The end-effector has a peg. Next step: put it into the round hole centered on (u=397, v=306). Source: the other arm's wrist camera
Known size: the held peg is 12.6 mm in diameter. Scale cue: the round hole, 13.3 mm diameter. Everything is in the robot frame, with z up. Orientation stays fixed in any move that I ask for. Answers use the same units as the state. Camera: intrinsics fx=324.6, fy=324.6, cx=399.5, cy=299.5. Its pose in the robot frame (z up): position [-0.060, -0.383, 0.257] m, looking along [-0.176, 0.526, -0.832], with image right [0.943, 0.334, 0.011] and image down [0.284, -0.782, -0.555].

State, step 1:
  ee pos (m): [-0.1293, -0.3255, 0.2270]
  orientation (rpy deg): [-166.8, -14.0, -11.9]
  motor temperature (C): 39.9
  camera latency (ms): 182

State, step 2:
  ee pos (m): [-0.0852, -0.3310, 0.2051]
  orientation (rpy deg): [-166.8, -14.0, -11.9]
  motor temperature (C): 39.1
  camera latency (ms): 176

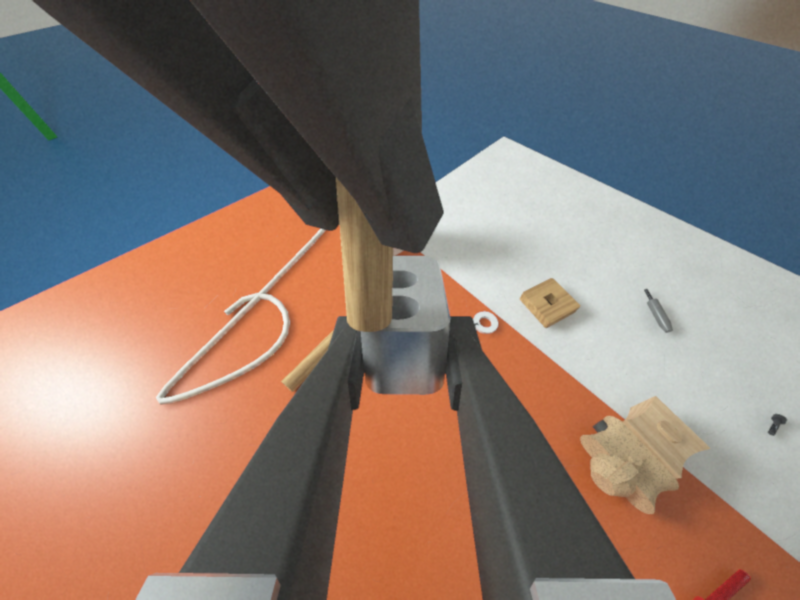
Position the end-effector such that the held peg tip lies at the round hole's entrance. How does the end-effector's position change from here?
[0.0055, 0.0082, -0.0036]
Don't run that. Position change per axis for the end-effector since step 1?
[0.0441, -0.0055, -0.0219]
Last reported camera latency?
176 ms
